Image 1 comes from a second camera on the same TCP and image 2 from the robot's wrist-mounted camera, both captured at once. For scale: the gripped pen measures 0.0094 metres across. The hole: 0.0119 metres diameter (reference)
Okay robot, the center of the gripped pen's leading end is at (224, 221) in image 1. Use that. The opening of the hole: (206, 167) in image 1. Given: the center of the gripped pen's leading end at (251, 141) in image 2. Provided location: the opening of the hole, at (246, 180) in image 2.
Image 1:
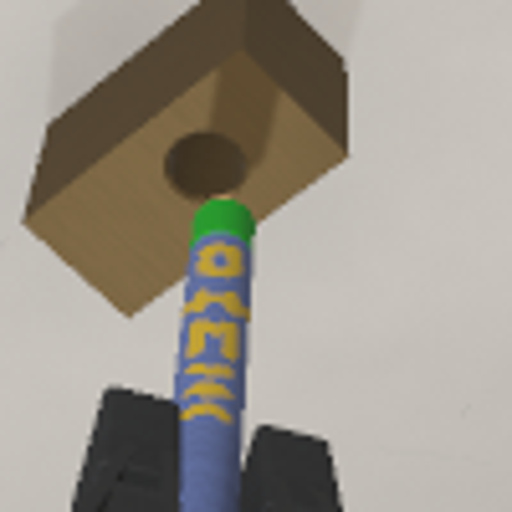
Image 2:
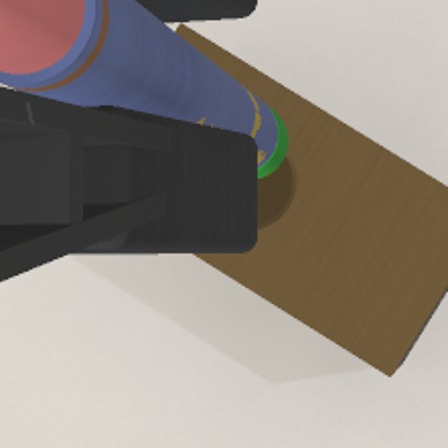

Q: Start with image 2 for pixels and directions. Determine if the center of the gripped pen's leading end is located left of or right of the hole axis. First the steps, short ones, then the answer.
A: Leading end at (251, 141), hole at (246, 180)
Gap along the axis ≈ 10.3 mm
Pushed straight in, it lands at (263, 148)
Its miss has a component of 17.4 px right
Scale that way ≈ 7.7 px/mm
Offset = 17.4 / 7.7 = 2.3 mm
Answer: Right
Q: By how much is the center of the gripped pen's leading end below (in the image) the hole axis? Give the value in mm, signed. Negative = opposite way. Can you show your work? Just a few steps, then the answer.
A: Leading end at (251, 141), hole at (246, 180)
Gap along the axis ≈ 10.3 mm
Pushed straight in, it lands at (263, 148)
Its miss has a component of 31.5 px up in the image
Scale that way ≈ 7.76 px/mm
Offset = 31.5 / 7.76 = 4.1 mm
Answer: -4.1
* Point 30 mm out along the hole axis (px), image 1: (194, 276)
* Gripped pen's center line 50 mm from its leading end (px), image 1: (206, 432)
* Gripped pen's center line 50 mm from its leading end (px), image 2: (163, 90)
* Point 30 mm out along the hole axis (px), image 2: (202, 162)
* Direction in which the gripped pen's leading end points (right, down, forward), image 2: [0.07, 0.00, 1.00]
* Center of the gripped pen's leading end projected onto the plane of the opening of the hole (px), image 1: (227, 186)
